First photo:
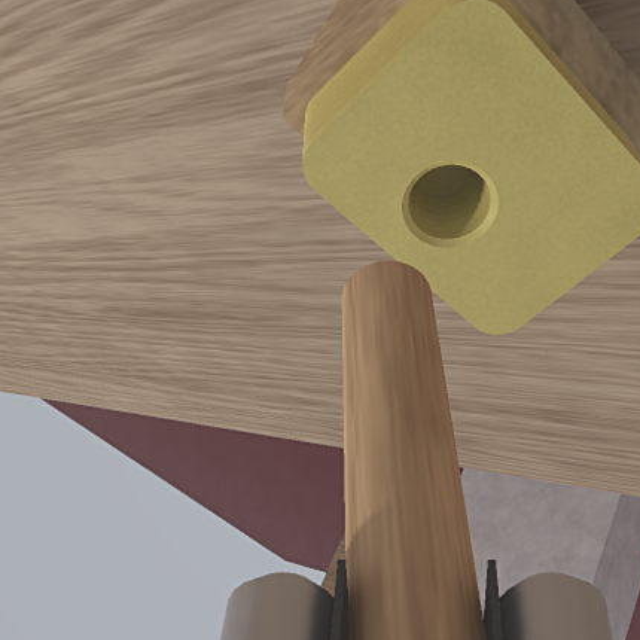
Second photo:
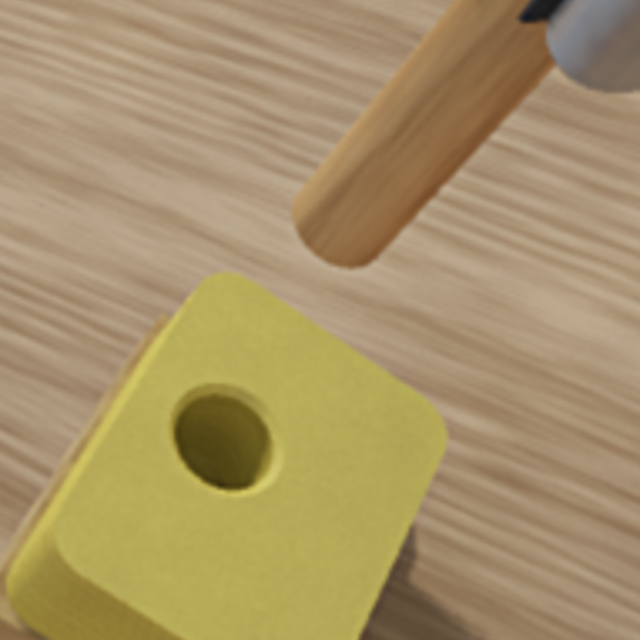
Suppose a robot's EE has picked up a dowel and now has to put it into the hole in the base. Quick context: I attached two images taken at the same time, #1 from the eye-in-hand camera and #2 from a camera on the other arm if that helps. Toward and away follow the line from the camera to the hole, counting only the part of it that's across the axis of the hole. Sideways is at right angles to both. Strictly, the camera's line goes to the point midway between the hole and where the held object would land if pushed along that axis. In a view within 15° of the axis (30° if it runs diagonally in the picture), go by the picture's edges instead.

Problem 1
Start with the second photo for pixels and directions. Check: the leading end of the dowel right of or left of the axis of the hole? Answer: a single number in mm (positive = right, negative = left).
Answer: -8.6

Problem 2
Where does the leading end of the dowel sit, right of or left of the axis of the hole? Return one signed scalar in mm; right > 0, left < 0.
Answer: -8.6

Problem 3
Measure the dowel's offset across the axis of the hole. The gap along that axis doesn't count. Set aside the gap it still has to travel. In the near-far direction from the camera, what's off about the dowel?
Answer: It's too far from the camera.

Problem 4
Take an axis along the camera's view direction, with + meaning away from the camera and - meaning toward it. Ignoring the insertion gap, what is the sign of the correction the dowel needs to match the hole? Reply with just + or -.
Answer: -
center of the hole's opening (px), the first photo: (450, 206)
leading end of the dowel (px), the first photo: (386, 299)
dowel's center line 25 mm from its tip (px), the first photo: (396, 408)
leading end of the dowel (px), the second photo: (338, 224)
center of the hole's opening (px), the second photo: (228, 438)
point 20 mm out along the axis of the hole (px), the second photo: (284, 378)
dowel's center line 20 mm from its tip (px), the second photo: (408, 143)
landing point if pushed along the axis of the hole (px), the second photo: (227, 352)
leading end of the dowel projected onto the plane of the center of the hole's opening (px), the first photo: (377, 184)
